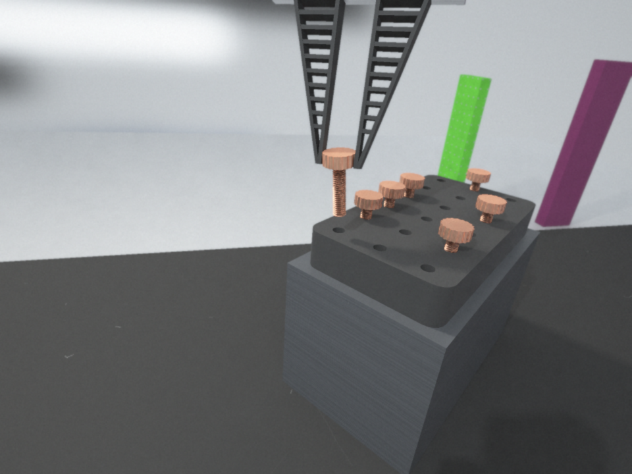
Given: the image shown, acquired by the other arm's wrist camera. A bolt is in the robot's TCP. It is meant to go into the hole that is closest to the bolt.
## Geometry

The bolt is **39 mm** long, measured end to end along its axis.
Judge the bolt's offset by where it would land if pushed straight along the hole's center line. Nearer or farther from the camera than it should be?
nearer
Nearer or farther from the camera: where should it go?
farther
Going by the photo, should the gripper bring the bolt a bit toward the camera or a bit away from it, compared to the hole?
A bit away from the camera, 8 mm.
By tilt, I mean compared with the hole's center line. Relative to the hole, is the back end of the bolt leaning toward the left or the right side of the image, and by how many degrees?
Toward the left side, 6 degrees
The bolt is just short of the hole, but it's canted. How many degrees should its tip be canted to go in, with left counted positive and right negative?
+6°
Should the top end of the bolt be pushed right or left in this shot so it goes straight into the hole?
Right.
